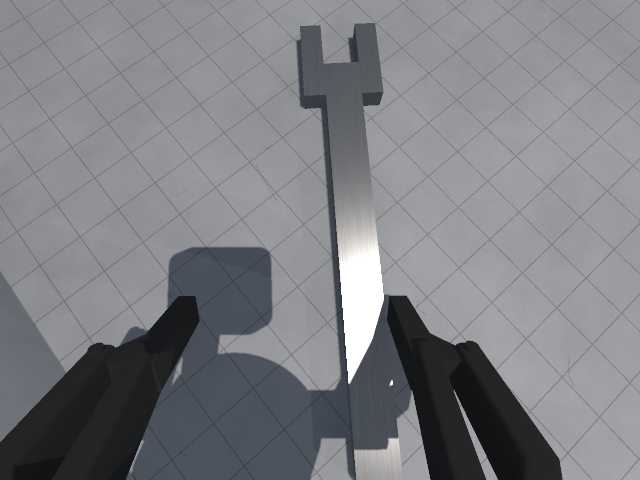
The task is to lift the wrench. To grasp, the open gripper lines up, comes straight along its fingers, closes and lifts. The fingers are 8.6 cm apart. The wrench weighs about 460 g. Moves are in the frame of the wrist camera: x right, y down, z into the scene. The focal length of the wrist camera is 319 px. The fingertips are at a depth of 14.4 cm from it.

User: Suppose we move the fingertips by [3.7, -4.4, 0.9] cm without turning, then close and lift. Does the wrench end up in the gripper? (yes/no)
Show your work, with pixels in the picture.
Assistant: Open fingertips: [281, 212] and [459, 212]
Their height above the table: 1.4 cm
Way in: clear.
The fingers overlap it by 0.1 cm from their tips.
Width at the pads: 1.9 cm
Once gripped, the pads press on it about 5° from head-on.
Weight: about 460 g
Center of mass: [352, 205]
The pads can hold that.
Answer: yes

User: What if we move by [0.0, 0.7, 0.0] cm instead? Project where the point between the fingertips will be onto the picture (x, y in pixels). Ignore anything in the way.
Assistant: [293, 323]
